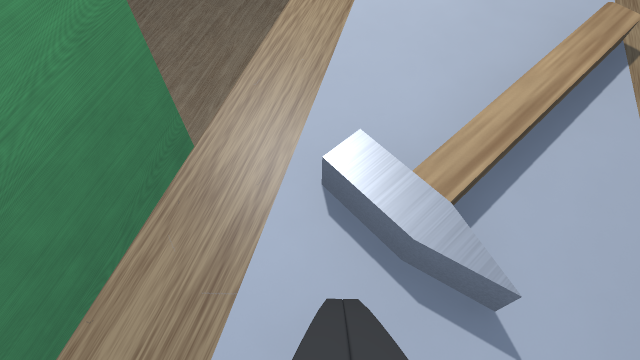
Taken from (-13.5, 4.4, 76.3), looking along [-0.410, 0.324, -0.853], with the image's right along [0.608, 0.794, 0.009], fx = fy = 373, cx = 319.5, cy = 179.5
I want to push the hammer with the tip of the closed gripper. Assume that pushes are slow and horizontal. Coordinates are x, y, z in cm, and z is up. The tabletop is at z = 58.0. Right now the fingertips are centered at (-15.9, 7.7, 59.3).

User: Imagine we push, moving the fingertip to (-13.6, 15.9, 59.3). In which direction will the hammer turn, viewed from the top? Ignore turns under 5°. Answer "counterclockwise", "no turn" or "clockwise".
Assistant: counterclockwise

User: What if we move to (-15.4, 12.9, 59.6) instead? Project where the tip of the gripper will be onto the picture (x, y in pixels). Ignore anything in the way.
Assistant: (433, 243)

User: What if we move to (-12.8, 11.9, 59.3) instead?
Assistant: (460, 302)

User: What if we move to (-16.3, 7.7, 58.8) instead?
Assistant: (336, 300)

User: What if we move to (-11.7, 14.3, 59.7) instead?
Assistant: (518, 288)

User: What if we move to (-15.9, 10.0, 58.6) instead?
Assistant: (378, 278)

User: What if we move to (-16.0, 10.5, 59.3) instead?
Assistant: (388, 266)

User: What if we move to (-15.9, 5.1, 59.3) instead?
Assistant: (295, 342)
